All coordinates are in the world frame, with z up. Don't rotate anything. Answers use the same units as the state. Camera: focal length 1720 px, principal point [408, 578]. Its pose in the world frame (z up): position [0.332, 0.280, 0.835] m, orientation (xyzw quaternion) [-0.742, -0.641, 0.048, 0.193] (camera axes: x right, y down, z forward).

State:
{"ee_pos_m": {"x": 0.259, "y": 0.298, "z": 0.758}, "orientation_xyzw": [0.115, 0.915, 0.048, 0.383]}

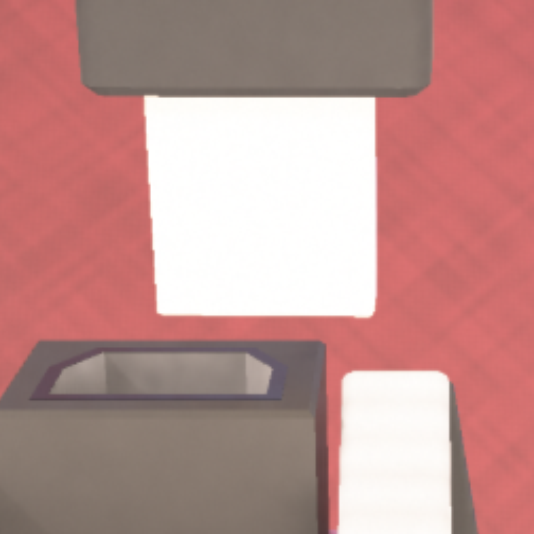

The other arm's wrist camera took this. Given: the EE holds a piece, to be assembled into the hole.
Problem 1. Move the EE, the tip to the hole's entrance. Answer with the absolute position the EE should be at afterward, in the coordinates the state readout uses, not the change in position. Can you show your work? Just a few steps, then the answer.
Now at {"x": 0.259, "y": 0.298, "z": 0.758}
Move by {"x": 0.002, "y": -0.007, "z": -0.005}
x: 0.259 + 0.002 = 0.261
y: 0.298 - 0.007 = 0.291
z: 0.758 - 0.005 = 0.753
=> {"x": 0.261, "y": 0.291, "z": 0.753}
